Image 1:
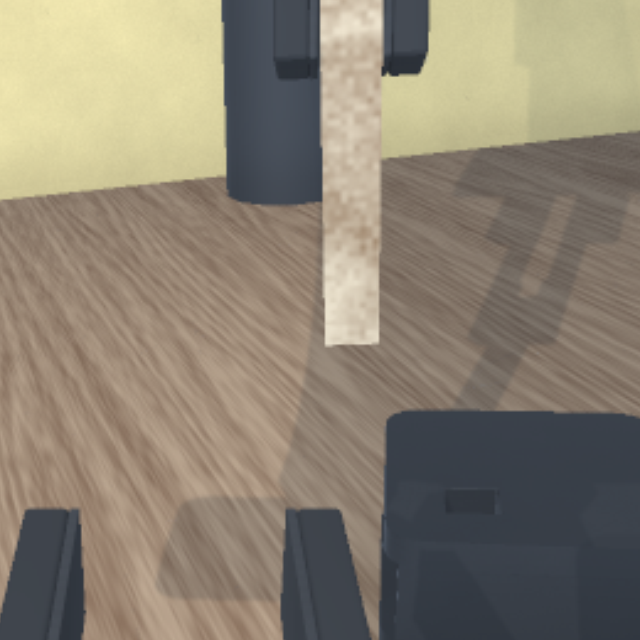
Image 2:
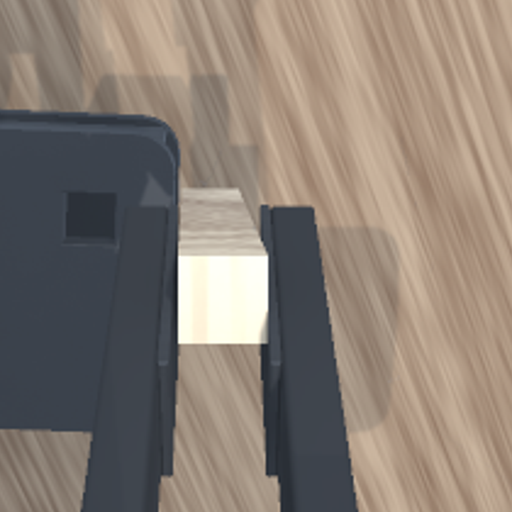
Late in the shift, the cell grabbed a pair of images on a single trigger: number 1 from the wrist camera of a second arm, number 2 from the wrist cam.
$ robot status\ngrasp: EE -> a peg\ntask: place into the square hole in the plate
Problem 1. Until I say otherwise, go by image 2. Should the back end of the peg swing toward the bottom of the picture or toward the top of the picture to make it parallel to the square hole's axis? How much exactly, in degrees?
5° down

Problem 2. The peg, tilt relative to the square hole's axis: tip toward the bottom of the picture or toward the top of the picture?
down

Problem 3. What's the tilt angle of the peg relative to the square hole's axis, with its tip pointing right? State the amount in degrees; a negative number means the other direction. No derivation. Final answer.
-2

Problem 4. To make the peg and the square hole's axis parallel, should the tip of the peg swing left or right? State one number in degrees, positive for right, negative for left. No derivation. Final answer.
2

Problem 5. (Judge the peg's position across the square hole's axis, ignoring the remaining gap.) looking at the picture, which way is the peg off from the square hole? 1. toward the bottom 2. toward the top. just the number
2

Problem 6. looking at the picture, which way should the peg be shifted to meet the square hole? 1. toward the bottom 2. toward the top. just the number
1
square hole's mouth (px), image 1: [471, 500]
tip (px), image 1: [351, 333]
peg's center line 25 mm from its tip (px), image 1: [351, 215]
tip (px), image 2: [210, 216]
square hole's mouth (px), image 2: [88, 219]
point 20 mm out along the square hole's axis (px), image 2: [77, 239]
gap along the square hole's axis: 44 mm
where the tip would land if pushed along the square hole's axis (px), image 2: [211, 175]
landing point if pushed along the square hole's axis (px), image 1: [346, 520]
